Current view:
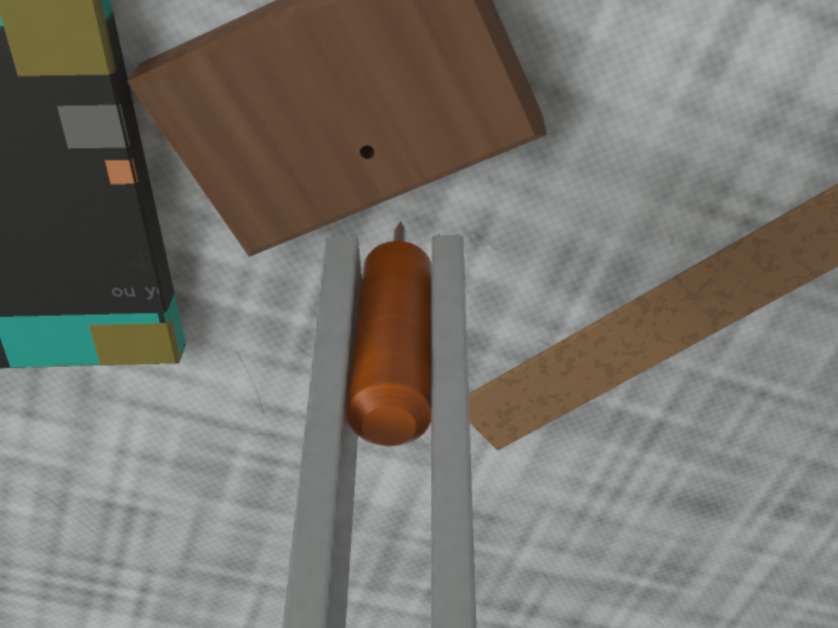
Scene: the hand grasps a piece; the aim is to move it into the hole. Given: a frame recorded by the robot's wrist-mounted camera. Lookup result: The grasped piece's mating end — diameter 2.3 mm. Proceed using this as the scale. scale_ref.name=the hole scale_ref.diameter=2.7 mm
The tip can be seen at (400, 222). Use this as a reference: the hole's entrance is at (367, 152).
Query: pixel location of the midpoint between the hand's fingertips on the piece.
(397, 274)
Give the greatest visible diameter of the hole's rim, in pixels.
16 px
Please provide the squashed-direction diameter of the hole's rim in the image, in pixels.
14 px
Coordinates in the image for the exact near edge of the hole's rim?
(367, 145)
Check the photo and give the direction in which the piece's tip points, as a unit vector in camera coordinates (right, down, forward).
[-0.04, -0.55, 0.83]
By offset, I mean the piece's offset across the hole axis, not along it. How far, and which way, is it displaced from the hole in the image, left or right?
6.8 mm right
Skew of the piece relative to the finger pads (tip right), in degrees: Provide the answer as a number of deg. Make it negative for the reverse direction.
0
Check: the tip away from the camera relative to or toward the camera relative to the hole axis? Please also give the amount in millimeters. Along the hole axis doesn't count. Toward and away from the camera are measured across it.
Away, 6.2 mm
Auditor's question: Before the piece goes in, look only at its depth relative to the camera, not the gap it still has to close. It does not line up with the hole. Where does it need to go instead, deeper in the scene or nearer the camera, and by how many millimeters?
Nearer the camera, 6.2 mm
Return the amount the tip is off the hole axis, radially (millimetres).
9.2 mm
